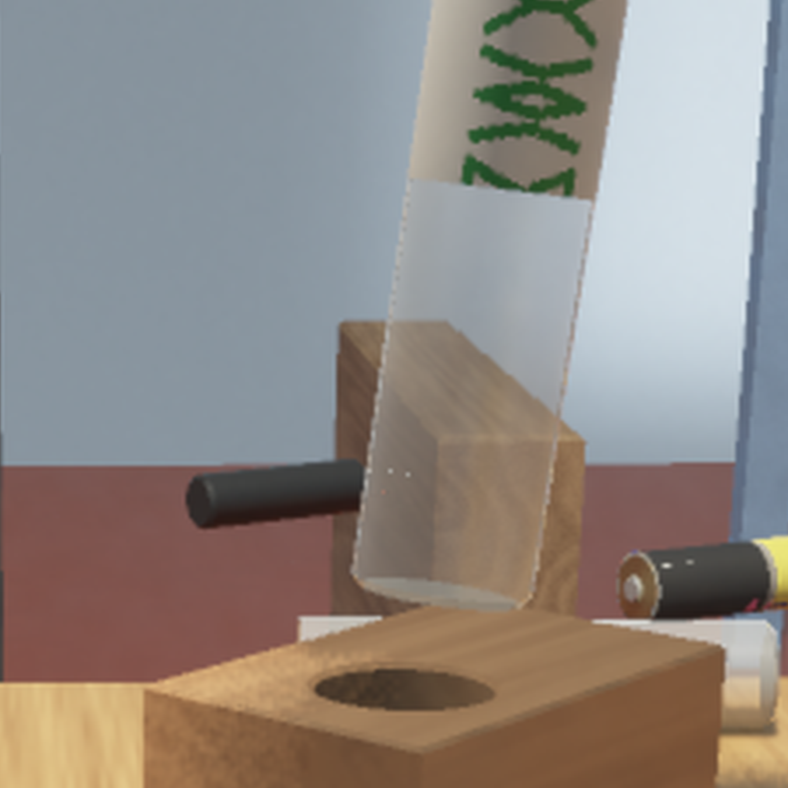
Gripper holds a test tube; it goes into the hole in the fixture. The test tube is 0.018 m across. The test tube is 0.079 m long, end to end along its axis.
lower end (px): (440, 593)
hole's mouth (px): (404, 685)
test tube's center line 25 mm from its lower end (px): (478, 340)
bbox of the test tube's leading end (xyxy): [359, 577, 521, 610]
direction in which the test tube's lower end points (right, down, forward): [-0.12, 0.96, 0.26]
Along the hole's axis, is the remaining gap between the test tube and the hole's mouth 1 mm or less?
no
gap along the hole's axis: 11 mm
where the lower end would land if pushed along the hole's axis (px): (436, 698)
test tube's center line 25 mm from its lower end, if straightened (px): (450, 340)
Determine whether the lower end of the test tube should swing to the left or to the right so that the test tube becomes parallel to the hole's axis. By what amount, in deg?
right, 6°
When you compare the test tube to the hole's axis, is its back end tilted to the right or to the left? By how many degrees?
right, 6°
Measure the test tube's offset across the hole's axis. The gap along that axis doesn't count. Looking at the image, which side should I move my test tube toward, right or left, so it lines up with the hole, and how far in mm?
Left, 3 mm
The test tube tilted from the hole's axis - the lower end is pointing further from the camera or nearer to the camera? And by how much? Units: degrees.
nearer, 4°
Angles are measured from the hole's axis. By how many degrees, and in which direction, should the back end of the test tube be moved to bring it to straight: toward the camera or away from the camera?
4°, toward the camera
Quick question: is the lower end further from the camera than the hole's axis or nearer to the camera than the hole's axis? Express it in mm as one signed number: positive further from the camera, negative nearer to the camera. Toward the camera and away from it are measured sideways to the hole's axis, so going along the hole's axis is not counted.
-5
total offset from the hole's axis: 6 mm
